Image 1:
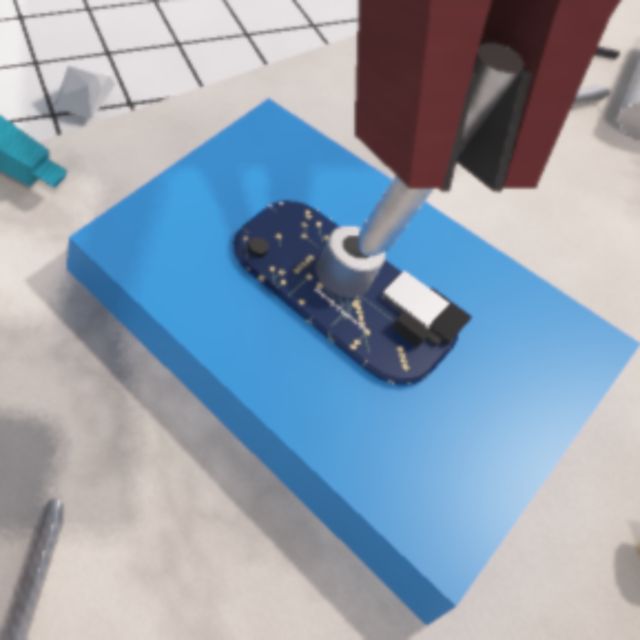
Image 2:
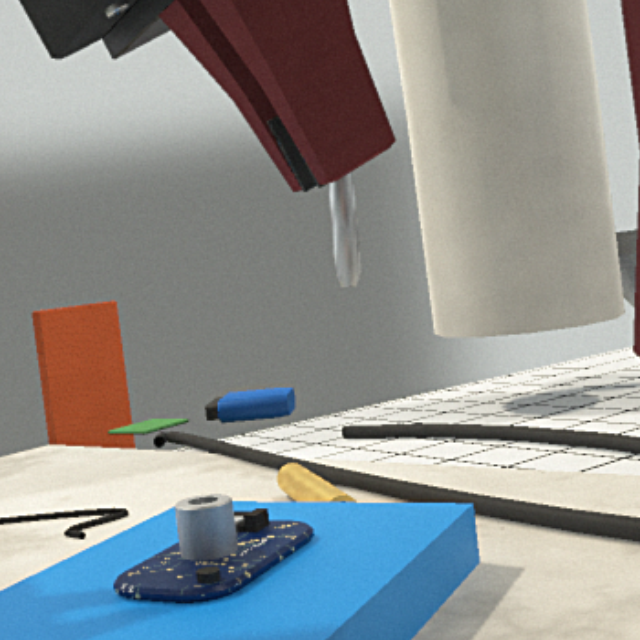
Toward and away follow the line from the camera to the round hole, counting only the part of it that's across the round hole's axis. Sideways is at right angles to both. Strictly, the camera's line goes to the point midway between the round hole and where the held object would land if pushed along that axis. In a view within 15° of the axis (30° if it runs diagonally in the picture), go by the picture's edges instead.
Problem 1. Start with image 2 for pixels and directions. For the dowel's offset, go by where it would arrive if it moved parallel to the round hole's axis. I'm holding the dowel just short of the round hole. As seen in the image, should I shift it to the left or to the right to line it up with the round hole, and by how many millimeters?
To the left, 34.3 mm
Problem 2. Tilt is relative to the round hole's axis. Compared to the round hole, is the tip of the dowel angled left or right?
Left.
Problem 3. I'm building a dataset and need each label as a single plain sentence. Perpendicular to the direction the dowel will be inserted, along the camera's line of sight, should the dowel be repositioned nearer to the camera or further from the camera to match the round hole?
It should be repositioned further from the camera.
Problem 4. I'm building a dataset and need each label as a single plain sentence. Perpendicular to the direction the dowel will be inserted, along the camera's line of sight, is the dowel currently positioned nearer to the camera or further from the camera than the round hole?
It is positioned nearer to the camera.
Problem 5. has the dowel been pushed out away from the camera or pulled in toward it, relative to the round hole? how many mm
pulled in toward the camera, 6.5 mm
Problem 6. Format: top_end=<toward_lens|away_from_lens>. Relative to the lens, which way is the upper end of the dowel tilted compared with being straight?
top_end=away_from_lens
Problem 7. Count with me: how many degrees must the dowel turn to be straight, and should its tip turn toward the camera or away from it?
3 degrees, away from the camera.
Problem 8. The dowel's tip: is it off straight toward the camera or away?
Toward, by 3°.
